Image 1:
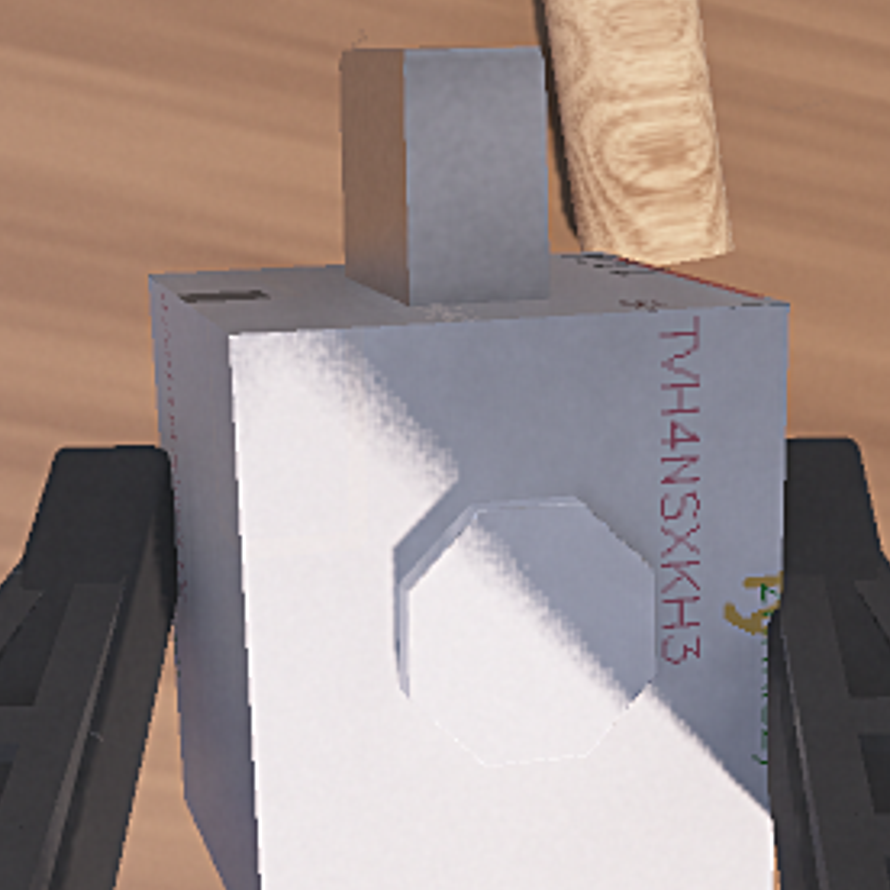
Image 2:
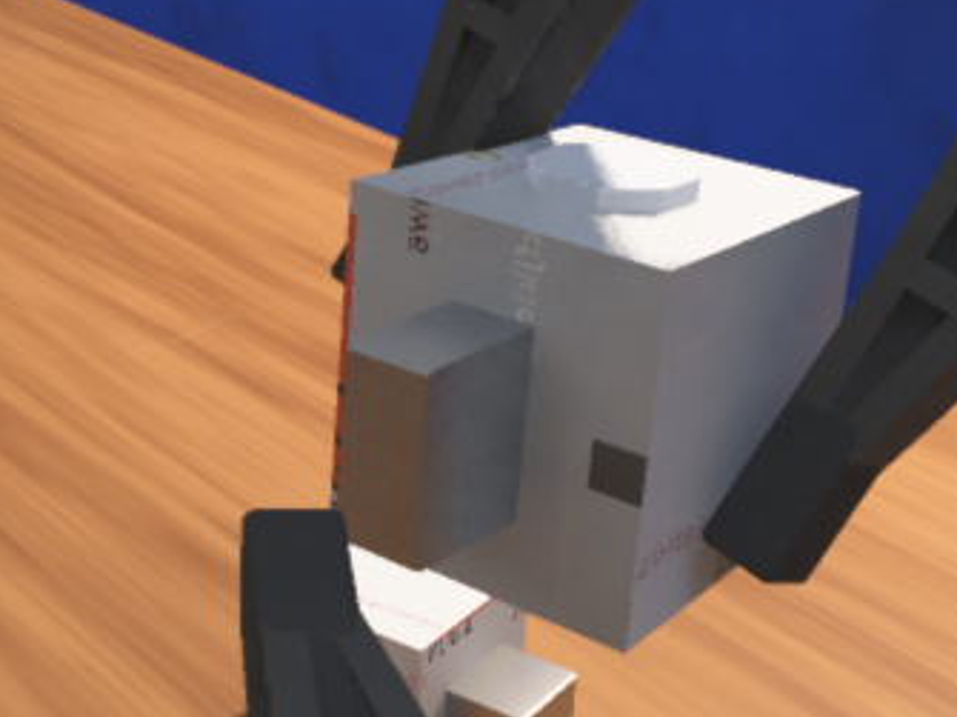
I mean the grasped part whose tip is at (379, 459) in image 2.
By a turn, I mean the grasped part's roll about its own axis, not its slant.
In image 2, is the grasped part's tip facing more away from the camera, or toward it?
toward
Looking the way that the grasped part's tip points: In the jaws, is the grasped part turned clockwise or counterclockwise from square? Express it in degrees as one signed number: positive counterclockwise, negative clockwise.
-17
